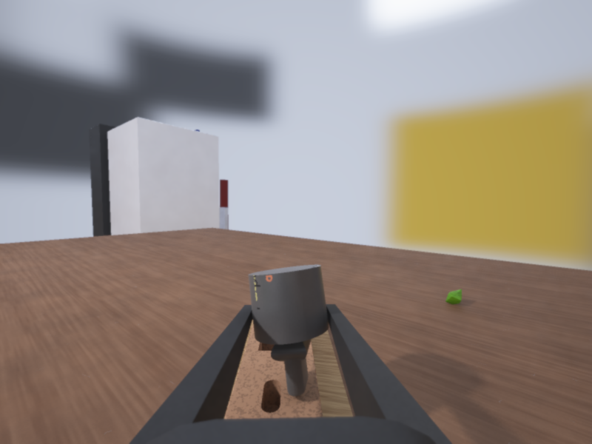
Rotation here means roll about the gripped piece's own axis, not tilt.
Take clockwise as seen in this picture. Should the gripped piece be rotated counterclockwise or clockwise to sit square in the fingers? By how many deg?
11° counterclockwise

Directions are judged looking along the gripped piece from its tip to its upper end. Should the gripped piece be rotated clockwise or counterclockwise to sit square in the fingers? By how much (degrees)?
11° clockwise

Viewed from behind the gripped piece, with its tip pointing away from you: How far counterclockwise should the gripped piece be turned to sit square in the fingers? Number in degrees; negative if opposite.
11
